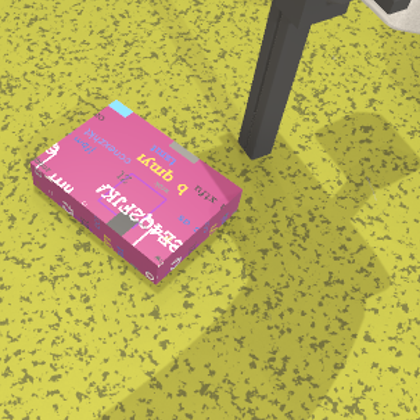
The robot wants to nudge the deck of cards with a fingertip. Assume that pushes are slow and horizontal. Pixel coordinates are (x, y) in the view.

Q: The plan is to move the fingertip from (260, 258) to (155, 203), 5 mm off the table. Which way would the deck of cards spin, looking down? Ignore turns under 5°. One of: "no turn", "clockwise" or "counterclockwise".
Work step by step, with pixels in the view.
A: In the view, it goes mostly left.
The center of mass is at (134, 186). Projected to the push's height, it's at (134, 191).
The push's line passes through the center of mass.
Pushing left, through the center of mass, slides it with almost no turn.
Answer: no turn
